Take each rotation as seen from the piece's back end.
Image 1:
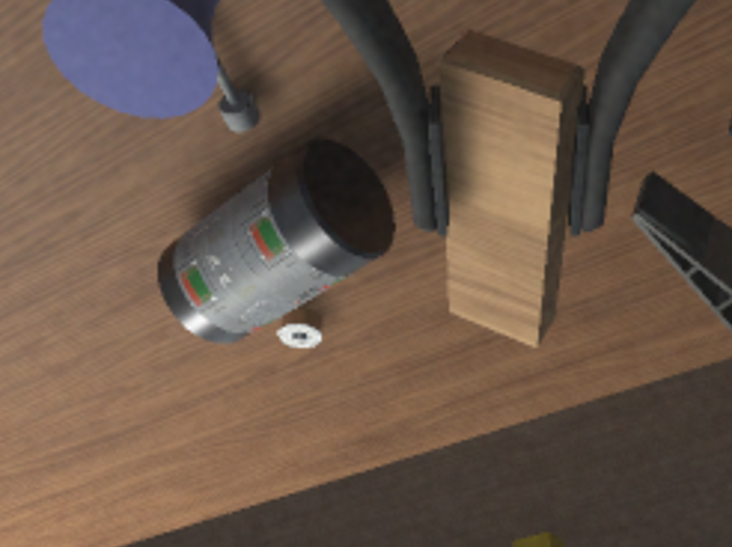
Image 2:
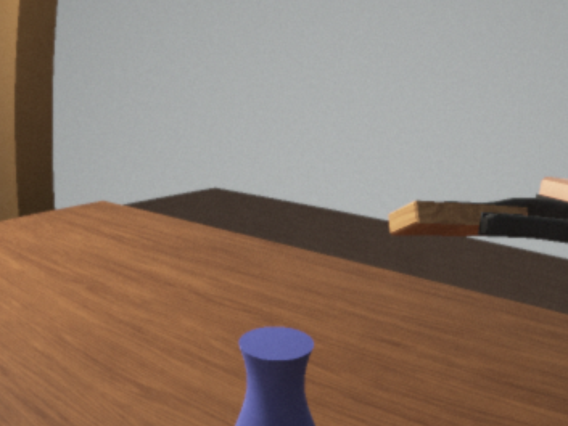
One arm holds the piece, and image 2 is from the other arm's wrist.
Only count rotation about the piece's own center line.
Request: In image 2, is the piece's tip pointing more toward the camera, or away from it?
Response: toward
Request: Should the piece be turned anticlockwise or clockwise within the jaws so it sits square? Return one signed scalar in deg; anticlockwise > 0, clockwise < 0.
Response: +26
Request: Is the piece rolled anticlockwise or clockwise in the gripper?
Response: clockwise
